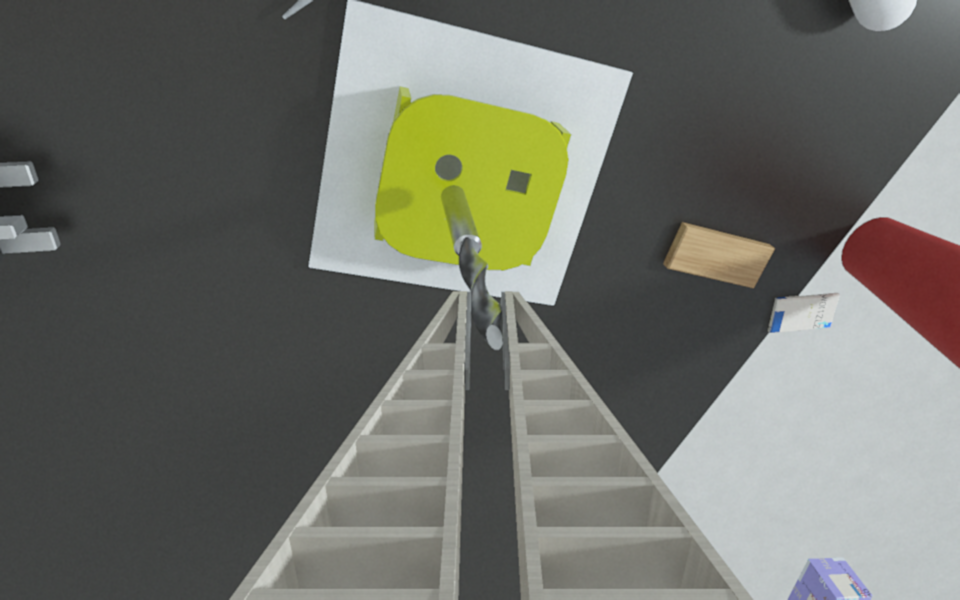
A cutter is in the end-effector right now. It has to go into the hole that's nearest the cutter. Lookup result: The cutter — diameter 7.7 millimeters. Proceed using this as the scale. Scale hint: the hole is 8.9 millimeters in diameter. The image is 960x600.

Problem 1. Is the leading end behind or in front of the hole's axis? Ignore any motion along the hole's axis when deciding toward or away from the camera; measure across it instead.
Behind
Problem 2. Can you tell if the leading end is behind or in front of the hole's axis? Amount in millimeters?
5.9 mm behind
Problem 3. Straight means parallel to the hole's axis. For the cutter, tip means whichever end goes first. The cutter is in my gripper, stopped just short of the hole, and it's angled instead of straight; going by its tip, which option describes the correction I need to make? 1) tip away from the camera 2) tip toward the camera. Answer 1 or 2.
1
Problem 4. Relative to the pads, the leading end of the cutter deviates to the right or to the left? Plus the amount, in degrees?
10° left
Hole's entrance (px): (448, 168)
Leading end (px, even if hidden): (452, 195)
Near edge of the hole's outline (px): (444, 155)
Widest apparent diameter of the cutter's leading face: 20 px
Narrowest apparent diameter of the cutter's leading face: 17 px
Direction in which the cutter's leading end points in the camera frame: [-0.17, -0.59, 0.79]
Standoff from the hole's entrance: 8.4 mm
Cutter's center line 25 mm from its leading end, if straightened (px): (462, 225)
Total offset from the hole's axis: 6.1 mm
